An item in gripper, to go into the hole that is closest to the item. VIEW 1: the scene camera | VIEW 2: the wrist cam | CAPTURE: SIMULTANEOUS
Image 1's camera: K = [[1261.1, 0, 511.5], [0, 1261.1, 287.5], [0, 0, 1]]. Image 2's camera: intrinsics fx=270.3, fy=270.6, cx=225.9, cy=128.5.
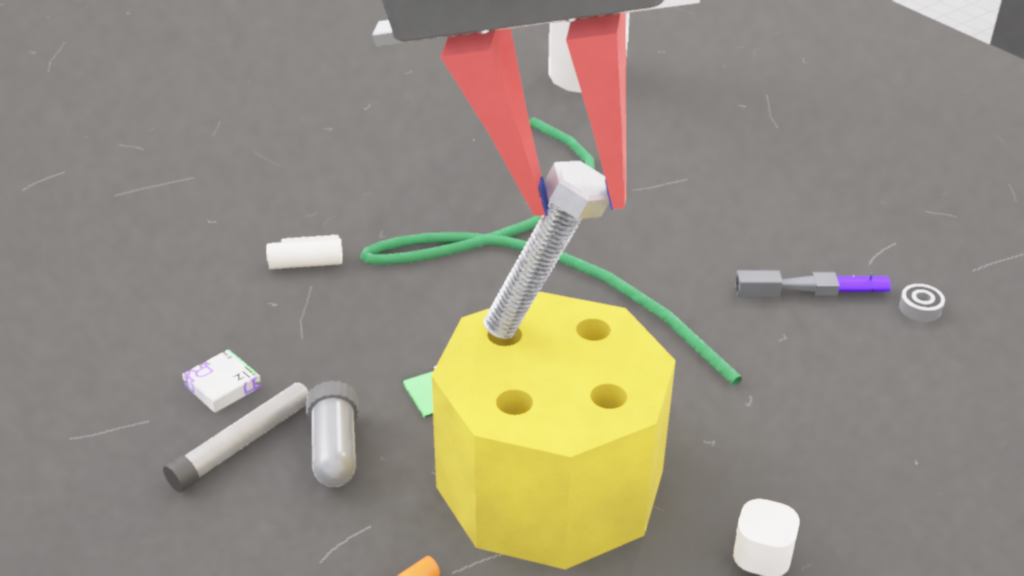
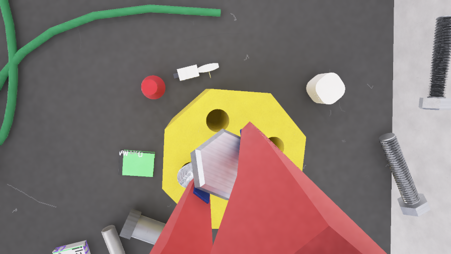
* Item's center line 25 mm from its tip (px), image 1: [521, 288]
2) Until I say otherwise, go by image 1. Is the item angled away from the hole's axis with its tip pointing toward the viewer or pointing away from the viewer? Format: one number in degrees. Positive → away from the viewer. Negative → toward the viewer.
-1.1
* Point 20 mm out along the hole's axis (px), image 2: [191, 182]
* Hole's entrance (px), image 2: [191, 173]
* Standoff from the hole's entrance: 3.1 mm
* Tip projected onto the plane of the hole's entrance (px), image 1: [498, 332]
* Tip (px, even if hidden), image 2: [188, 176]
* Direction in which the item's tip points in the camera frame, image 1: [-0.41, 0.73, 0.55]
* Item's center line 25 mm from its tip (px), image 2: [195, 174]
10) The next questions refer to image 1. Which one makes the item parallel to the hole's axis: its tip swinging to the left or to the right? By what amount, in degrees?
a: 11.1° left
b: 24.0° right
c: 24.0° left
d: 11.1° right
b
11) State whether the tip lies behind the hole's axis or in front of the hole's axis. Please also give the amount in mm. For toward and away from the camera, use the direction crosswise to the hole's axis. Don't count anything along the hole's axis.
1.4 mm behind
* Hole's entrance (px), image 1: [504, 334]
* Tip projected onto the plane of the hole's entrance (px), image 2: [188, 175]
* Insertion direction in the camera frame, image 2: [-0.12, -0.14, 0.98]
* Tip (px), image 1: [498, 327]
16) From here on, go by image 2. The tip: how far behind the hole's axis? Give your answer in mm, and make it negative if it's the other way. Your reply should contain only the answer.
1.8
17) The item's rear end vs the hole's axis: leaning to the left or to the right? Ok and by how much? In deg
10.6° right
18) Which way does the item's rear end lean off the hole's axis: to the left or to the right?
Right
